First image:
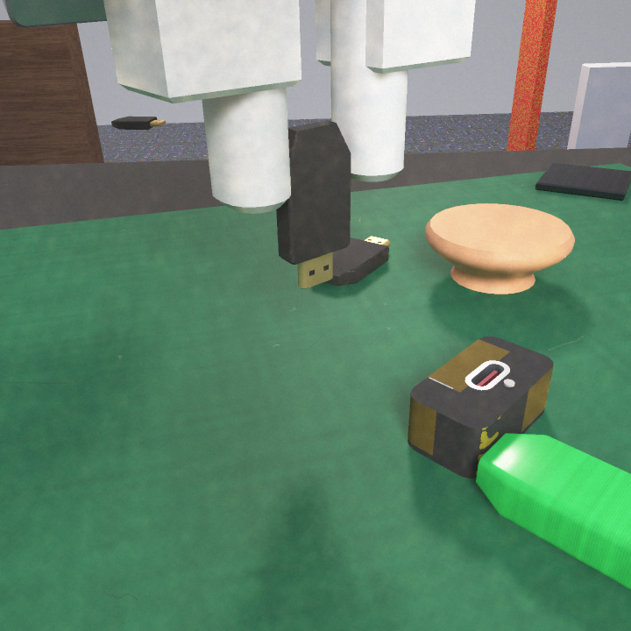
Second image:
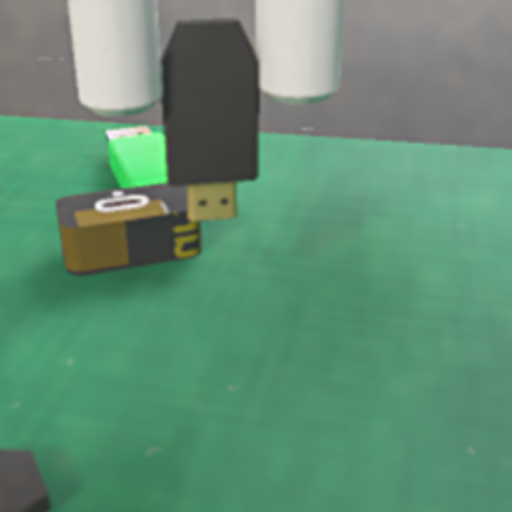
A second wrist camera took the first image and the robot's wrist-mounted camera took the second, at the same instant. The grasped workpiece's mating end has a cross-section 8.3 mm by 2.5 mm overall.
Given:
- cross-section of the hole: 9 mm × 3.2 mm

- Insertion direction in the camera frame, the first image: [0.03, 0.87, 0.49]
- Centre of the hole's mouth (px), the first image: [487, 374]
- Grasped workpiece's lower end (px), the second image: [212, 217]
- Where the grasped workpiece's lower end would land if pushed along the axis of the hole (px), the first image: [317, 331]
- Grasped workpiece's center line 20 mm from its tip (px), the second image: [210, 100]
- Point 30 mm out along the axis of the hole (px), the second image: [108, 62]
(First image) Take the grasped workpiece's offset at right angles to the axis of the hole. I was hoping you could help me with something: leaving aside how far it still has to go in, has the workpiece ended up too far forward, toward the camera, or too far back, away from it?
back
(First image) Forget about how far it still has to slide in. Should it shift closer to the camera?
Yes
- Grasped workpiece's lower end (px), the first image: [315, 282]
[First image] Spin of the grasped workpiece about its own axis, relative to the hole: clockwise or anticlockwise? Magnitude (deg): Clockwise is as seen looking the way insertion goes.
9 deg clockwise
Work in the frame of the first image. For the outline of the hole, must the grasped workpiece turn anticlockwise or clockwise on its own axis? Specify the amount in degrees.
9 deg anticlockwise
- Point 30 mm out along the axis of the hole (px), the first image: [508, 226]
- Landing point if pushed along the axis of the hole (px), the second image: [214, 277]
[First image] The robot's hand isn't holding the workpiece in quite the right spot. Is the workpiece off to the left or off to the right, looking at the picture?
It's off to the left.
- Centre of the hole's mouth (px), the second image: [121, 203]
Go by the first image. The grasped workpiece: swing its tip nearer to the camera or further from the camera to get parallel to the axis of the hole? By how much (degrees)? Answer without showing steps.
1 deg nearer
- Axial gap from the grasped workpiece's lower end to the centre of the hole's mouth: 11.7 mm
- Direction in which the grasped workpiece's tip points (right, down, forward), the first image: [0.02, 0.86, 0.51]
